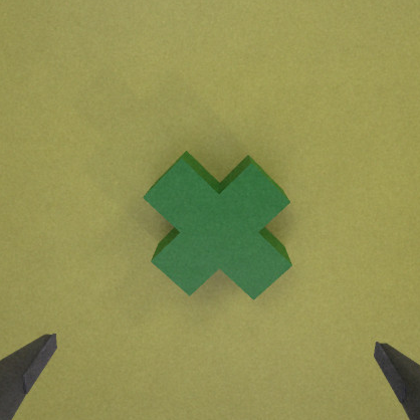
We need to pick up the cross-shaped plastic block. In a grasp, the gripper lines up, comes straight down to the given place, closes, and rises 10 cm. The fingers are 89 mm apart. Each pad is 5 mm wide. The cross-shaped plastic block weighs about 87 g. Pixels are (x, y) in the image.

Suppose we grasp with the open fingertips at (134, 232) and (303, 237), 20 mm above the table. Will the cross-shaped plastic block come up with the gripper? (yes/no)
yes
